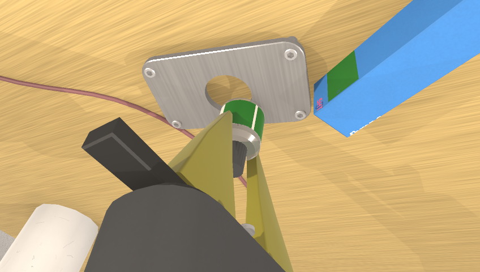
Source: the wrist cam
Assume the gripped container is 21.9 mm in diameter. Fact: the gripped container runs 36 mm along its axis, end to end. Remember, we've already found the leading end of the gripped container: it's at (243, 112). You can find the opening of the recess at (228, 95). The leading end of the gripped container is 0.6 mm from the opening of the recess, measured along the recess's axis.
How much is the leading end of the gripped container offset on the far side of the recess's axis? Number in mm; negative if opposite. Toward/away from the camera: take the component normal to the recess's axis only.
7.9

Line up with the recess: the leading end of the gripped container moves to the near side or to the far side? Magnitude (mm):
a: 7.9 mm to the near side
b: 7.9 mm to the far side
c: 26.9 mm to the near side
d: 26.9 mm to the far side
a

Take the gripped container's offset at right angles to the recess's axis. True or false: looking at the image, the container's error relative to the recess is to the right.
True

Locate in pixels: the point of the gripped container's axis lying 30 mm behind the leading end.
(232, 158)

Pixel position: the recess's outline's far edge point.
(224, 111)

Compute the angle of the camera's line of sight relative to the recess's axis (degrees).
41°

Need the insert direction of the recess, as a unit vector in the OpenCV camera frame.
[0.16, -0.72, 0.68]

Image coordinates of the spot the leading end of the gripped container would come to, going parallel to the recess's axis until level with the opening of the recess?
(243, 111)

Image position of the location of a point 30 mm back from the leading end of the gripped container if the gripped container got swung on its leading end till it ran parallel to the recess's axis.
(232, 158)
